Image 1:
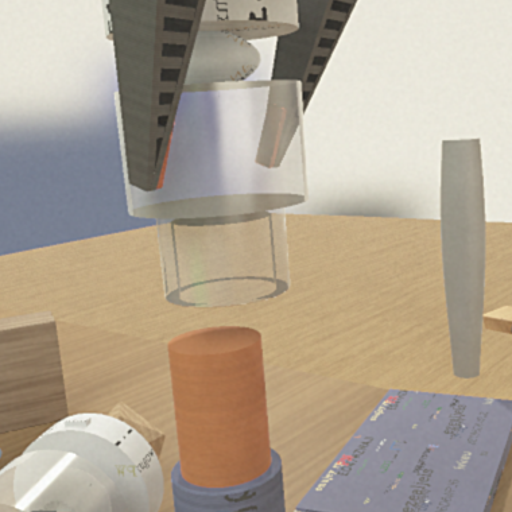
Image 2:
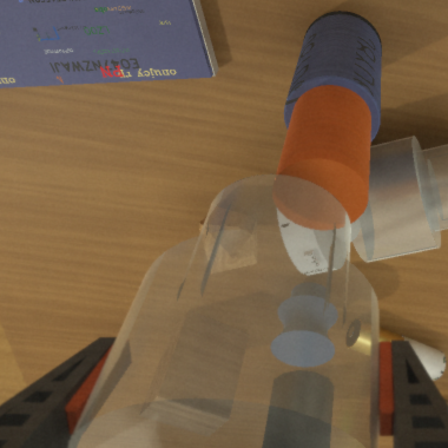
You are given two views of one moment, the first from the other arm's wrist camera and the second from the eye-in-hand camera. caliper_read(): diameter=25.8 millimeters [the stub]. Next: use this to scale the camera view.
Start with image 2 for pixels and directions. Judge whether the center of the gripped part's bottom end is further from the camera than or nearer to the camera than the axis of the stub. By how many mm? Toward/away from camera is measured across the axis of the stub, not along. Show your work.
Image 2: leading end at [280, 228], stub at [320, 196]
Image 1: leading end at [228, 290], stub at [214, 339]
Let g be the gap along the axis, d the offset away from image 2's camera, and s the offset to the right in image 2
s ≈ -8.7 mm
In image 2 it looks 9.2 mm out along the axis: 0.67 g + 0.74 d + 0.03 s = 9.2
In image 1 it looks 13.3 mm out along the axis: 0.96 g + 0.22 d - 0.19 s = 13.3
Solving: g = 11.6 mm, d = 2.3 mm
Answer: 2.3 mm further
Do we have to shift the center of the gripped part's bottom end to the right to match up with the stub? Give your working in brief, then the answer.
Leading end at [280, 228], stub at [320, 196]
Gap along the axis ≈ 11.7 mm
Pushed straight on, it lands at [287, 196]
Its miss has a component of 32.4 px to the left
Scale that way ≈ 3.74 px/mm
Offset = 32.4 / 3.74 = 8.7 mm
Answer: Yes
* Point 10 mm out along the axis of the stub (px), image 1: [211, 304]
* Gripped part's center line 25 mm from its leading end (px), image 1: [220, 204]
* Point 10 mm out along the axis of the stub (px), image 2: [316, 222]
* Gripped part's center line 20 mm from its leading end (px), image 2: [266, 293]
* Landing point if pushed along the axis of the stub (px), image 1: [231, 330]
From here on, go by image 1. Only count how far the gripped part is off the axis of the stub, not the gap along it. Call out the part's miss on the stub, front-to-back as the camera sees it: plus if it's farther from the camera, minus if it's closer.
+7.4 mm
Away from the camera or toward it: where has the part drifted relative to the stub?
Away from it
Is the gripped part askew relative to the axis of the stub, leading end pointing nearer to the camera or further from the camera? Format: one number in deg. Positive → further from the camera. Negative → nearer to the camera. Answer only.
0
